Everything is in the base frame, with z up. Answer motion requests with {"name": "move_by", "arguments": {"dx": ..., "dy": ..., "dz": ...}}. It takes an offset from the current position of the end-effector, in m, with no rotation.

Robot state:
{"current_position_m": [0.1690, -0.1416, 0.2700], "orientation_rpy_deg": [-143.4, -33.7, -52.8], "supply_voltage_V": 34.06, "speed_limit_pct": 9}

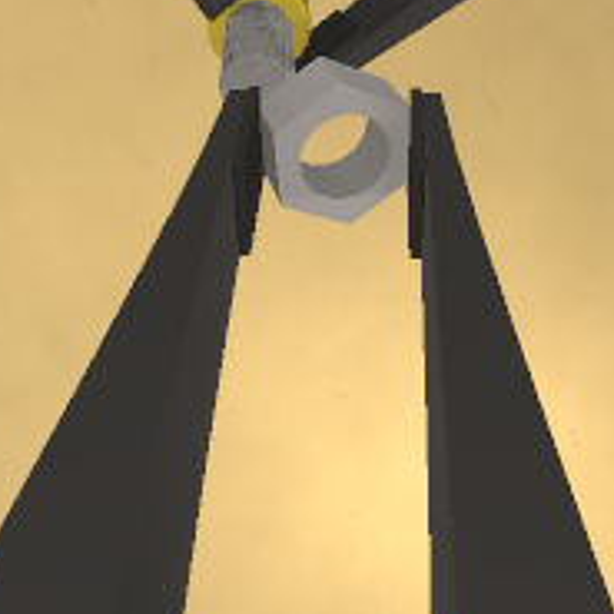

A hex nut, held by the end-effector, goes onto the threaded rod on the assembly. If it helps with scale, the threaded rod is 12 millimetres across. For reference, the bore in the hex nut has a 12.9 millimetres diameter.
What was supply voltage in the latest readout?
34.06 V
